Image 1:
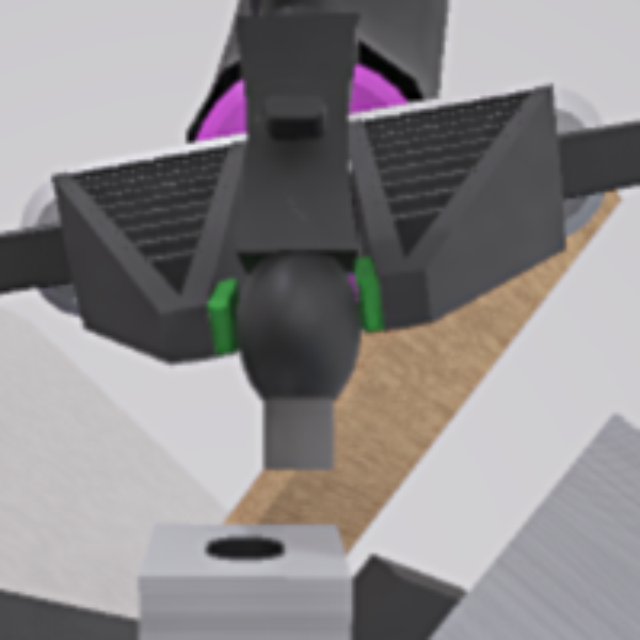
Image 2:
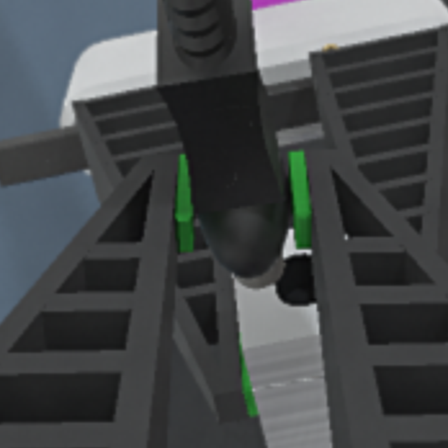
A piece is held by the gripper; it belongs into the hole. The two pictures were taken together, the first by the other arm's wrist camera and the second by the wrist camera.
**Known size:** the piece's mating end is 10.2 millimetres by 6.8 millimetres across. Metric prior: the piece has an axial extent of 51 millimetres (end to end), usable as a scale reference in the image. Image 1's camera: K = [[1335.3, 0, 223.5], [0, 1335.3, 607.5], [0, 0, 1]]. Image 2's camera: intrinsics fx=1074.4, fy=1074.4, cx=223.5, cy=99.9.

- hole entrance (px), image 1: [245, 548]
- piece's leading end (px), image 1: [298, 469]
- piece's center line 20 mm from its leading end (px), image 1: [298, 257]
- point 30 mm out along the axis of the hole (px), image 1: [246, 222]
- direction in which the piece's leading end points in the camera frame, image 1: [0.01, 0.99, 0.11]
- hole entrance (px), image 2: [301, 279]
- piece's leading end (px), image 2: [258, 260]
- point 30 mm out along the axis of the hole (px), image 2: [264, 100]
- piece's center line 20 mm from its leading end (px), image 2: [233, 155]
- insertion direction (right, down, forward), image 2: [0.19, 0.83, 0.53]
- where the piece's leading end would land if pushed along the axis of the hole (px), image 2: [267, 299]
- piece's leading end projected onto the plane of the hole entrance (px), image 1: [297, 542]
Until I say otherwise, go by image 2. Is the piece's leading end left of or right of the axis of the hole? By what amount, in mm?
5 mm left
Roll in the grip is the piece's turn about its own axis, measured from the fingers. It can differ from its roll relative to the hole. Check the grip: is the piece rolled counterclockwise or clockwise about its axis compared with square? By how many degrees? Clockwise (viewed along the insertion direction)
1.9° counterclockwise
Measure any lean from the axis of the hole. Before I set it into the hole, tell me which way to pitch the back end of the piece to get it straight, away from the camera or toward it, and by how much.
Away from the camera by 8.9°
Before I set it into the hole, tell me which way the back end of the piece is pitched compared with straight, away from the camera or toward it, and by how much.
Toward the camera by 8.9°
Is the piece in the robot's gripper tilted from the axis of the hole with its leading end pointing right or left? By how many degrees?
0.3° left
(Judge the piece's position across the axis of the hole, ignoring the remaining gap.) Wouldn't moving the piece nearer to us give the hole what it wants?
No
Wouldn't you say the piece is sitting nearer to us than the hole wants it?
Yes
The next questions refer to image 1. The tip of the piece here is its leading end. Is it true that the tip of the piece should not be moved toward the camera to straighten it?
Yes
